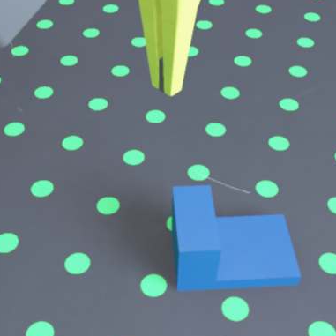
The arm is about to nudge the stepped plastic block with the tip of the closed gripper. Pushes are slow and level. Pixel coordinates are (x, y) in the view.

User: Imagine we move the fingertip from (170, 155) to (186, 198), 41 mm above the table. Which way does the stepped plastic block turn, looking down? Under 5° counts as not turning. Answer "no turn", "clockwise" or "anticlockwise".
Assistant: anticlockwise
